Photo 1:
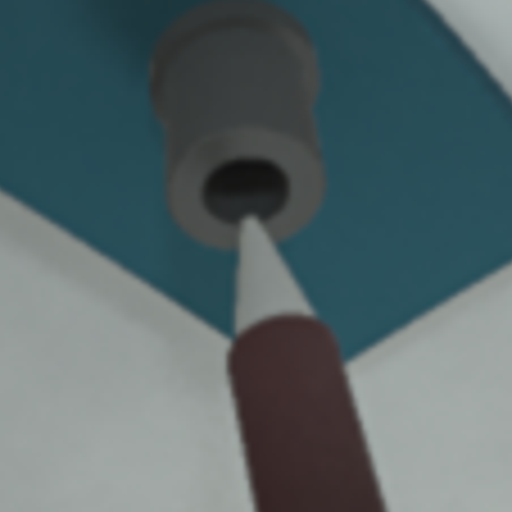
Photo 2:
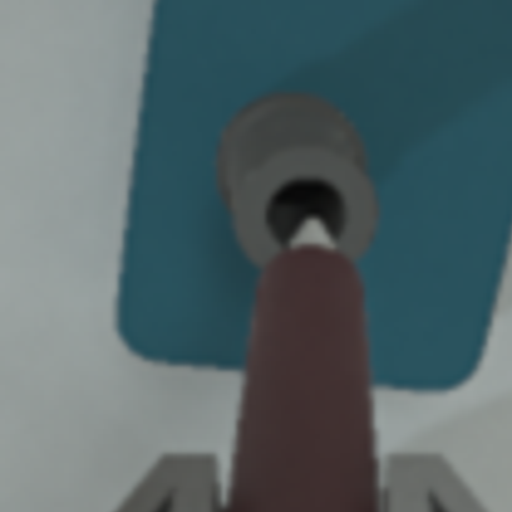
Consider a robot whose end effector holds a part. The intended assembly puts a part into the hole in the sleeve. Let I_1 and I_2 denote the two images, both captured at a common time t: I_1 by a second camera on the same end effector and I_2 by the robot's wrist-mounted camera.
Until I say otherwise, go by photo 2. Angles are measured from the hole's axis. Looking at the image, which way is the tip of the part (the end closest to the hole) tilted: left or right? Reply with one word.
right
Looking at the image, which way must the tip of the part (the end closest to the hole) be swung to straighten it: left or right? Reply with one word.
left
